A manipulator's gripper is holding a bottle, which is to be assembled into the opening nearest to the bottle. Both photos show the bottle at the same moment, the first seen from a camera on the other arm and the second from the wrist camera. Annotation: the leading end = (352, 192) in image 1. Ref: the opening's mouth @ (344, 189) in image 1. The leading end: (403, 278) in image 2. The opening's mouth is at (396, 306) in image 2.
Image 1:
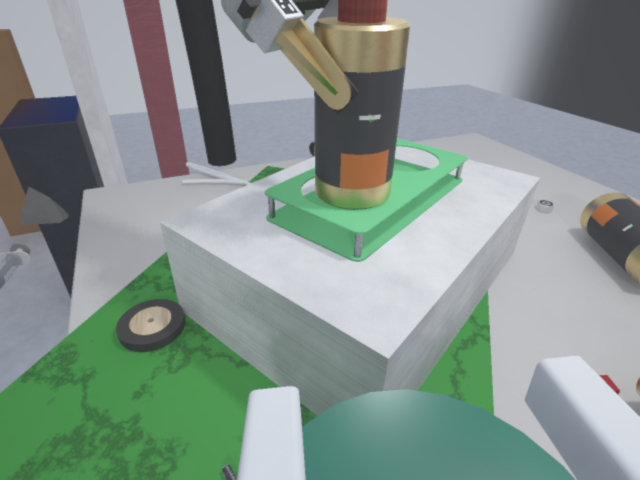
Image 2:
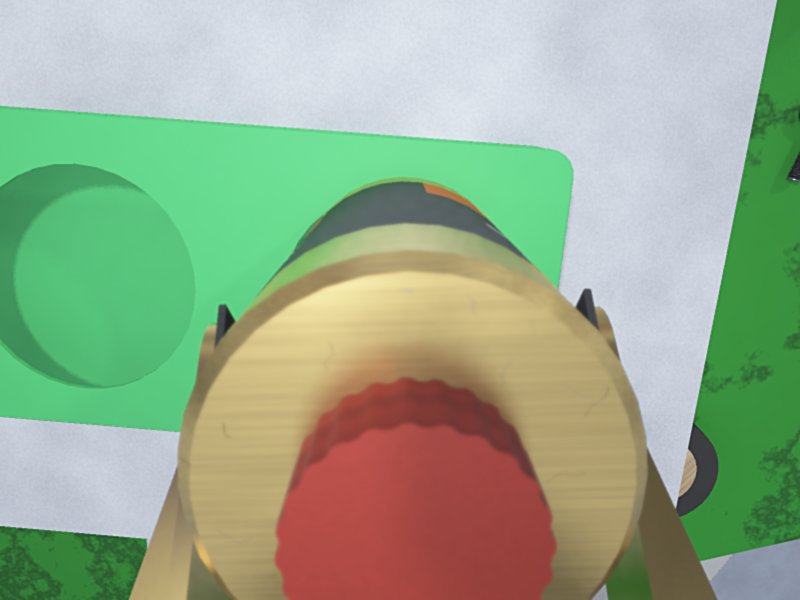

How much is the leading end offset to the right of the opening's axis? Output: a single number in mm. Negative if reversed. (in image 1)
6
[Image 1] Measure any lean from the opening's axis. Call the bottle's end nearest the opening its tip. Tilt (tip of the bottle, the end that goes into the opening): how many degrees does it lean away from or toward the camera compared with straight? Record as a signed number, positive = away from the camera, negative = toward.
2°
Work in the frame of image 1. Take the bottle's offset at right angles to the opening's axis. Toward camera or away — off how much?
6 mm toward the camera.
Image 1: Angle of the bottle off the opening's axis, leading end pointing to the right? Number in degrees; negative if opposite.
1
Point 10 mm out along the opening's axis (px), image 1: (344, 177)
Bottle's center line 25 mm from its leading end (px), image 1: (354, 160)
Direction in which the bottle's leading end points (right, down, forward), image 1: [0.00, 0.82, 0.57]
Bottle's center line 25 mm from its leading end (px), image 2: (404, 300)
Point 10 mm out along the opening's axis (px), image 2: (395, 316)
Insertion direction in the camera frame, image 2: [0.04, -0.25, 0.97]
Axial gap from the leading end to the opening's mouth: 1 mm
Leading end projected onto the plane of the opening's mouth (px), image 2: (403, 277)
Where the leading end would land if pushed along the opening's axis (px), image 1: (352, 193)
